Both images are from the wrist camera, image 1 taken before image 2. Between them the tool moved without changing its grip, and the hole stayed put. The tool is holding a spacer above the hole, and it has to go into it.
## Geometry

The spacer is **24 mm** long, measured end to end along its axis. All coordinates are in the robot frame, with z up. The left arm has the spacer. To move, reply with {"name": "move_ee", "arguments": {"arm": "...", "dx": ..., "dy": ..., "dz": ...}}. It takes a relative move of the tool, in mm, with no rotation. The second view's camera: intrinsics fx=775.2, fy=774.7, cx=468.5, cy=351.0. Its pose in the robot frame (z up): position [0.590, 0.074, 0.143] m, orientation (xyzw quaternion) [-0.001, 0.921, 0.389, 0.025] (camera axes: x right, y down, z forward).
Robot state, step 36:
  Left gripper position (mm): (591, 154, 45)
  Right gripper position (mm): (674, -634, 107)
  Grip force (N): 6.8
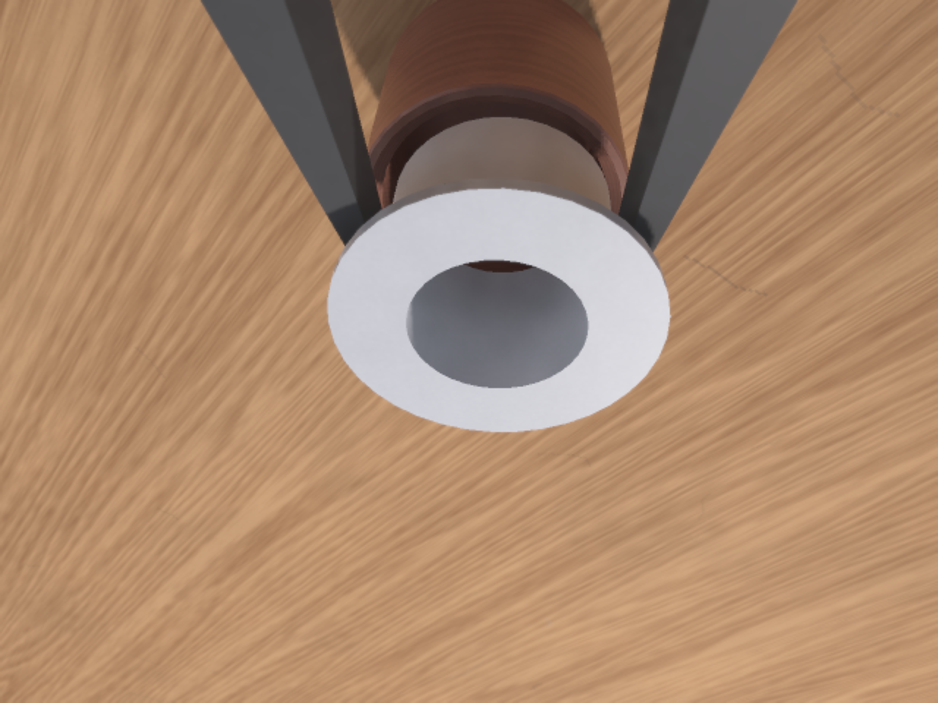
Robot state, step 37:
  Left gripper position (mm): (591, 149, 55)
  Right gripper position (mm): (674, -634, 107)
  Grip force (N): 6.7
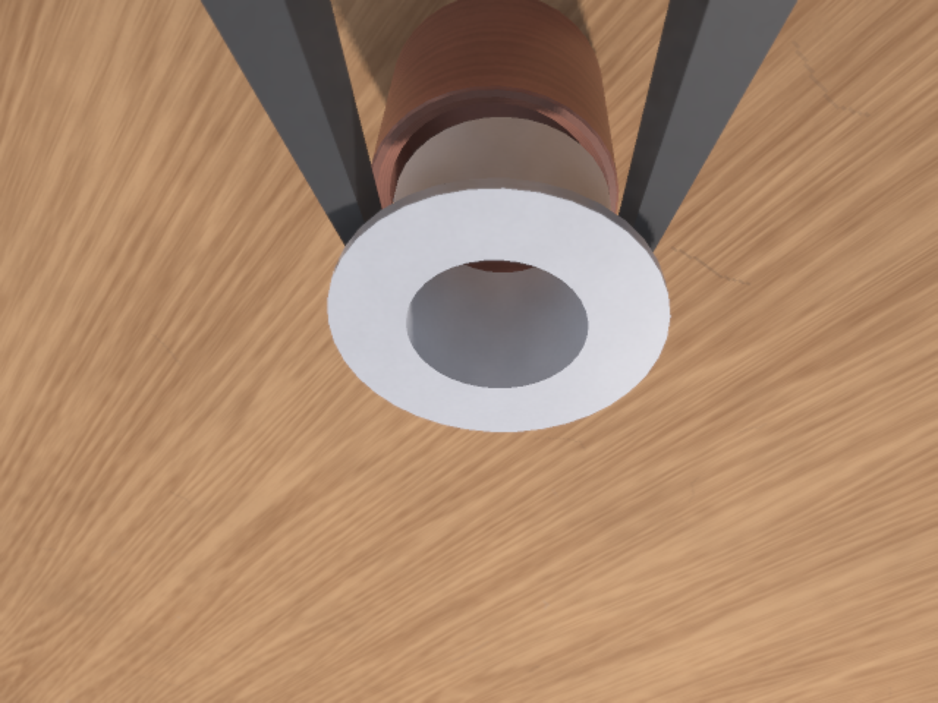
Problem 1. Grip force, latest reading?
6.7 N
